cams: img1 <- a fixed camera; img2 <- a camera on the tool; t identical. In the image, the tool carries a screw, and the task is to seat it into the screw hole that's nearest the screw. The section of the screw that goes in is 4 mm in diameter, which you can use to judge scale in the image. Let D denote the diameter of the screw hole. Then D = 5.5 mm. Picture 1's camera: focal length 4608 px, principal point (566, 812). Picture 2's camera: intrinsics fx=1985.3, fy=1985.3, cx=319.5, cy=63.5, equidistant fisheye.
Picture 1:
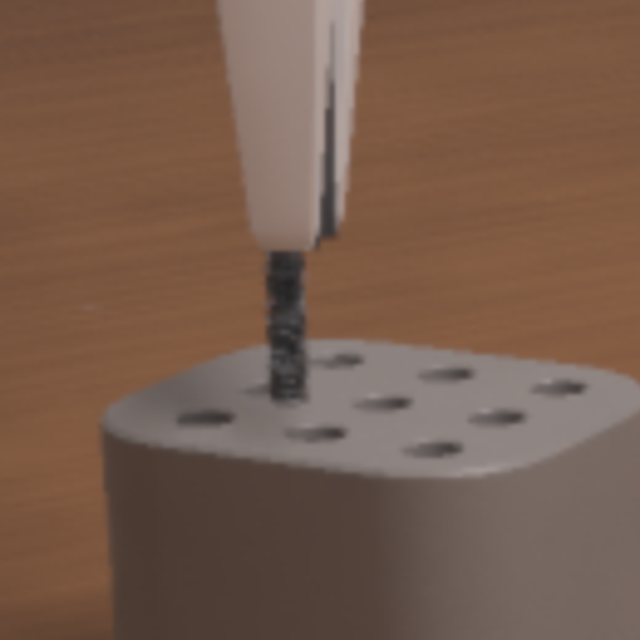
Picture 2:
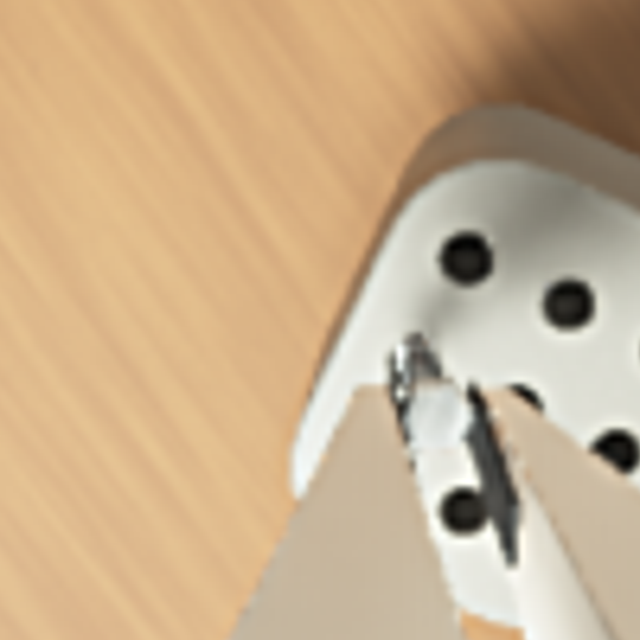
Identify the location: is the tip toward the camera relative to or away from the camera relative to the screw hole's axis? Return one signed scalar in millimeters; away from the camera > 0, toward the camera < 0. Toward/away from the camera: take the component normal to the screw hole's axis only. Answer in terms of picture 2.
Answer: -2.4

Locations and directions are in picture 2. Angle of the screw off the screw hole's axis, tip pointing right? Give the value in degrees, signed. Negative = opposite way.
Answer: -7

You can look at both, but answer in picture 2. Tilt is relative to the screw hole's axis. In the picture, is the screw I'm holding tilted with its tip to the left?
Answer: Yes
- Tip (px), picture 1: (288, 402)
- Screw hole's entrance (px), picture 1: (316, 432)
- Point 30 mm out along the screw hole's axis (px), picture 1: (300, 106)
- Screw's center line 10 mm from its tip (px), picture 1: (285, 292)
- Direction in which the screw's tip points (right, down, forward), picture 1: [0.01, 0.97, 0.23]
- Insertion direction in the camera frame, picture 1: [0.03, 0.94, 0.35]
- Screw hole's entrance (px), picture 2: (415, 365)
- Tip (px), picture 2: (416, 350)
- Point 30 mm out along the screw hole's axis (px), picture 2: (400, 467)
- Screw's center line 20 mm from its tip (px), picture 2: (435, 414)
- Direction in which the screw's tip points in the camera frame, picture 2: [-0.04, -0.15, 0.99]
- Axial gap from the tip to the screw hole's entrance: 2.8 mm
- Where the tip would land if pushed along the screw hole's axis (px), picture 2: (417, 342)
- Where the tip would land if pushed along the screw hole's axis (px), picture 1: (290, 432)
